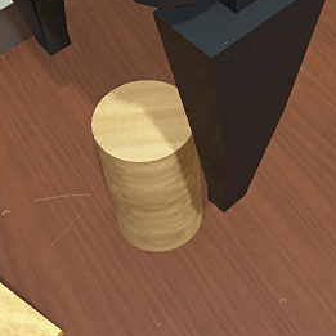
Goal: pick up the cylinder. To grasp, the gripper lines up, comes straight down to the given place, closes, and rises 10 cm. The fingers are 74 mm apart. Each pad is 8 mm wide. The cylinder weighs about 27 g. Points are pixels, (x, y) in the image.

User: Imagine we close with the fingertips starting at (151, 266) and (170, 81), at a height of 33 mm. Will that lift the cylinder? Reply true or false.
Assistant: true
